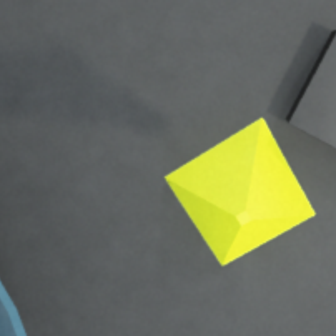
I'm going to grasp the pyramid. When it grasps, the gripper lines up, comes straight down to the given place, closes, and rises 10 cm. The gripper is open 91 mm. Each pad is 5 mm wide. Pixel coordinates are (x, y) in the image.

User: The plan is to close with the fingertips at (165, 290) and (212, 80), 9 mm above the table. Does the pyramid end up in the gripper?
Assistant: No
